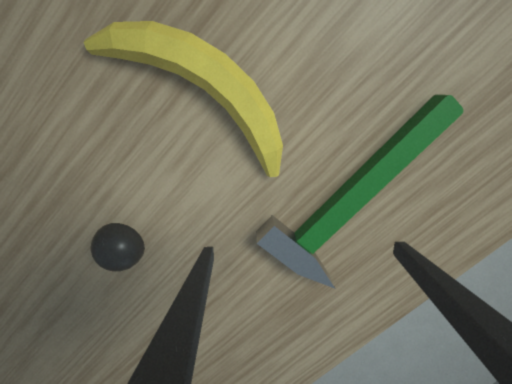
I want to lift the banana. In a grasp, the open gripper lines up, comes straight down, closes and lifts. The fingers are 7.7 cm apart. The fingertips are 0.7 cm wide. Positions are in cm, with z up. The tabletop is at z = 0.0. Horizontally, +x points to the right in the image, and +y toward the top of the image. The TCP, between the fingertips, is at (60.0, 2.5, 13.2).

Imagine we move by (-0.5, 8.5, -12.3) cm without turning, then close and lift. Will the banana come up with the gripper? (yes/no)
no

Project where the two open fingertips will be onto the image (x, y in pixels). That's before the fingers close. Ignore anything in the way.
(218, 55) and (326, 53)
